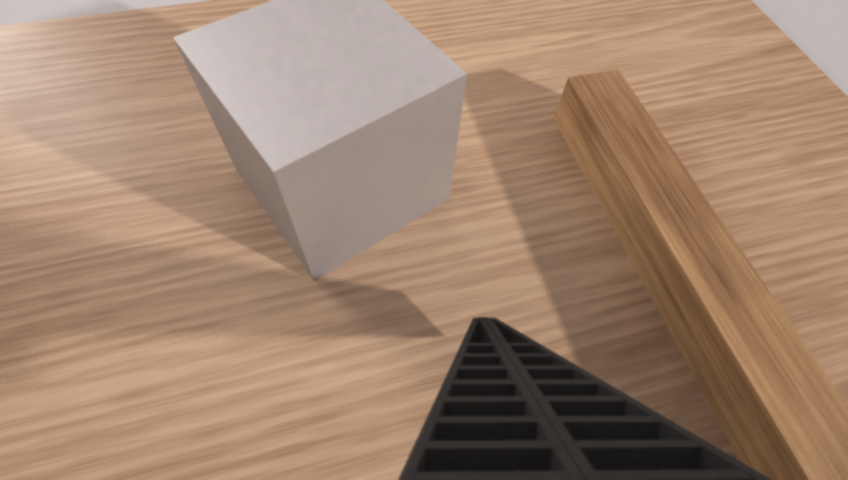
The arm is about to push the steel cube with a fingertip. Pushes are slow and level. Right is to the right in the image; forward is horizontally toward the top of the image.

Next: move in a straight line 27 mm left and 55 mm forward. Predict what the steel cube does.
It slides, and turns counterclockwise by about 10° (seen from above).
